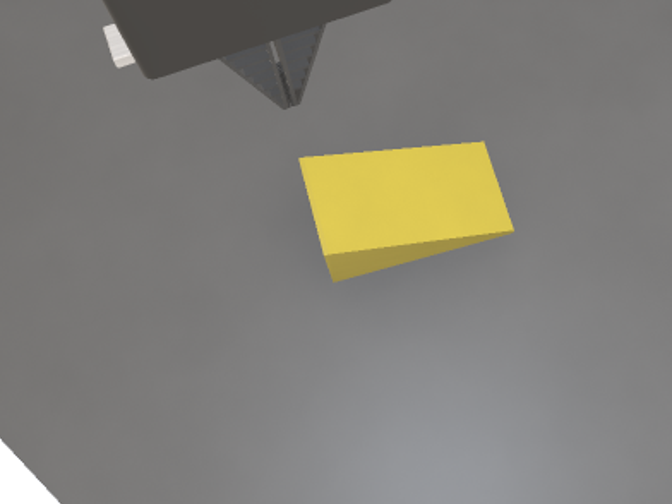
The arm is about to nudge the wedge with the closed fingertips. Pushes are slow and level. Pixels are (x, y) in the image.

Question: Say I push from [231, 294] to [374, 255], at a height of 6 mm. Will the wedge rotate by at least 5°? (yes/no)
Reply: yes
